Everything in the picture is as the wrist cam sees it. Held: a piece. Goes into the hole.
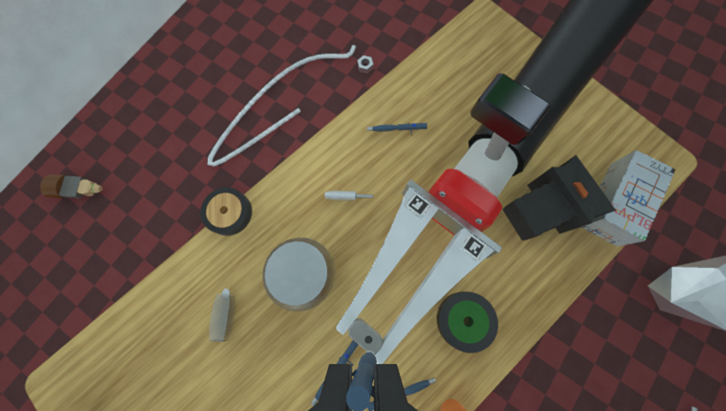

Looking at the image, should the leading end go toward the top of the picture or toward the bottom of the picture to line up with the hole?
down

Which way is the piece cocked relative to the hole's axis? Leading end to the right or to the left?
right

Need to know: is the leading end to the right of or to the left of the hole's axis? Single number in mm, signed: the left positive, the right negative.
+0.3

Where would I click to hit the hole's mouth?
(368, 339)

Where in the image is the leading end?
(370, 355)

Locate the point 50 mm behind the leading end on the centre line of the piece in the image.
(362, 384)

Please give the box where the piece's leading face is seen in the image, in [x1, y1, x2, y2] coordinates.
[365, 350, 375, 360]

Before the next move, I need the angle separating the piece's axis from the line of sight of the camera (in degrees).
10.5°

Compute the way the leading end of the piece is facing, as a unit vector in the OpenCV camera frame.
[0.07, 0.24, 0.97]

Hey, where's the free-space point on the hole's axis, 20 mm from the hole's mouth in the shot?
(369, 345)

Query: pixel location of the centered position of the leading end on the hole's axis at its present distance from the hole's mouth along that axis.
(370, 362)

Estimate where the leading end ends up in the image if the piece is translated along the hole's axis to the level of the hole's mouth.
(368, 334)
